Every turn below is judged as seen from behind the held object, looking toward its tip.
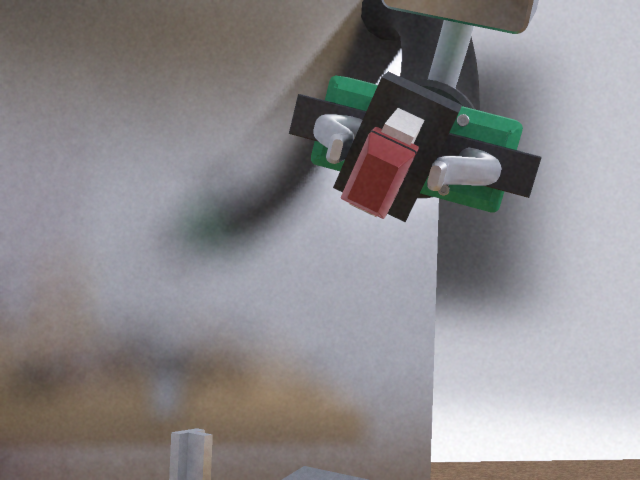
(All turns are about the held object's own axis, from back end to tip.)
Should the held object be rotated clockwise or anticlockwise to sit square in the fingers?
clockwise
